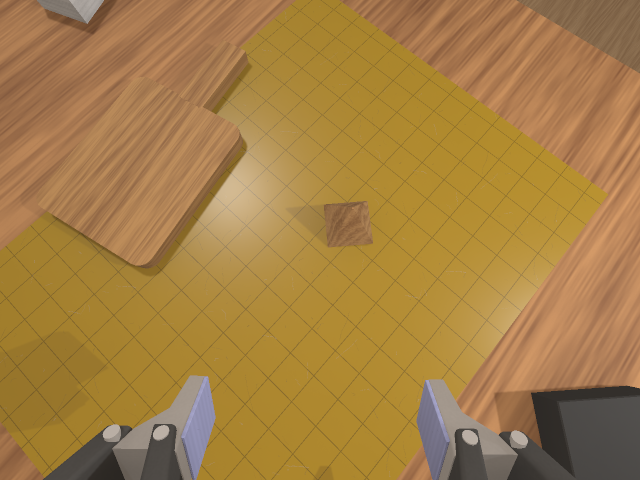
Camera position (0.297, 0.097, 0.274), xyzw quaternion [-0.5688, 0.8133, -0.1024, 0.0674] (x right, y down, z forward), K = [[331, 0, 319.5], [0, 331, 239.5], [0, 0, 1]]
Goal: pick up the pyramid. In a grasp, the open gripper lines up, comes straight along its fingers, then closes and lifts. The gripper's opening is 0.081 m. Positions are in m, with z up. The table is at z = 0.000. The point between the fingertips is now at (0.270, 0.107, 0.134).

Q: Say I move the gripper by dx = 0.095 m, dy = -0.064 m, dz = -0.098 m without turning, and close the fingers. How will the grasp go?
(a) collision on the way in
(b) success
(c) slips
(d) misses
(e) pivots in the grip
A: c
